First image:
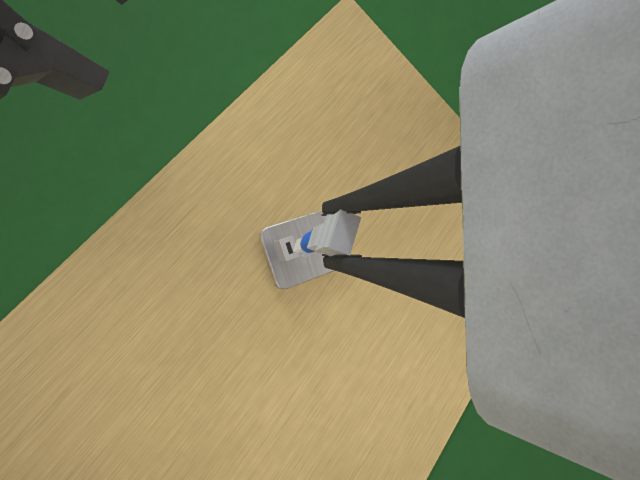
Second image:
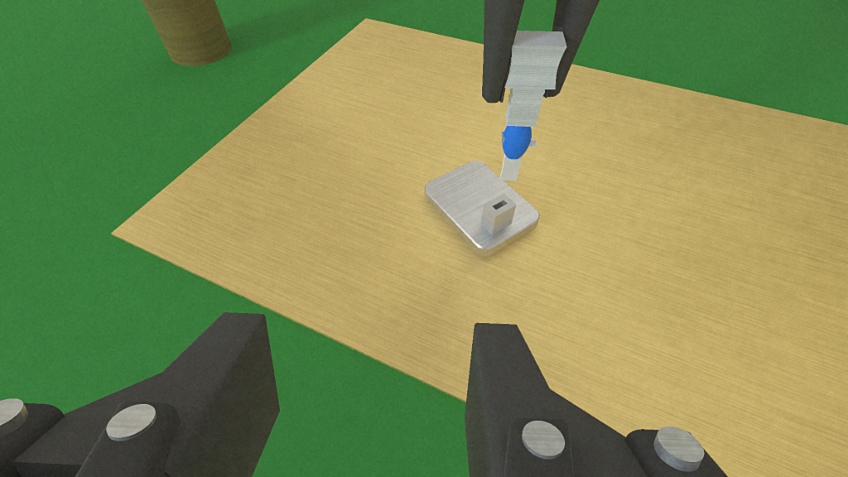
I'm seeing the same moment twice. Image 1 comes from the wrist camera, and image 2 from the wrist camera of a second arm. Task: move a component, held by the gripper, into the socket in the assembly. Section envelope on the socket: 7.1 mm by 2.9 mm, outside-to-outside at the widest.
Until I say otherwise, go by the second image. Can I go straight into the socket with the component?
Not yet. Turn the component 39° anticlockwise, as seen from its rear end. Shift the component 1.3 mm to the left and 1.0 mm further from the camera. Then push it straight in.

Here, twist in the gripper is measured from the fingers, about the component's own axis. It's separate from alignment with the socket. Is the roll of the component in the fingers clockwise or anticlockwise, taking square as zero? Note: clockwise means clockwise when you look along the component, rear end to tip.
clockwise

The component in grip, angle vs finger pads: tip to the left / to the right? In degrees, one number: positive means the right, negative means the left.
6
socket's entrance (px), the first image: (289,248)
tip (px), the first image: (296,246)
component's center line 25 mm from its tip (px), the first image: (313,241)
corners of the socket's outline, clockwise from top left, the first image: (285,242), (289,241), (293,253), (289,254)
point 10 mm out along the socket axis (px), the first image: (294,246)
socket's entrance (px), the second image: (499,204)
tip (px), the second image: (508,178)
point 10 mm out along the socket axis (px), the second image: (502,189)
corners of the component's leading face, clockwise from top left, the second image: (500,176), (516,176), (516,180), (500,180)
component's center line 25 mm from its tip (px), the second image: (518,130)
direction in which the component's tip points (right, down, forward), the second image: [0.01, 0.62, 0.79]
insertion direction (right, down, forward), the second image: [0.01, 0.61, 0.79]
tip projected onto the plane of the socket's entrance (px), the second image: (502,206)
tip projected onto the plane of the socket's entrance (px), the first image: (286,249)

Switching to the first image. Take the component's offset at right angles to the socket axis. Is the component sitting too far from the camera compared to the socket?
No

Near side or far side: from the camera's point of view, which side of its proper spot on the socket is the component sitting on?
Near side
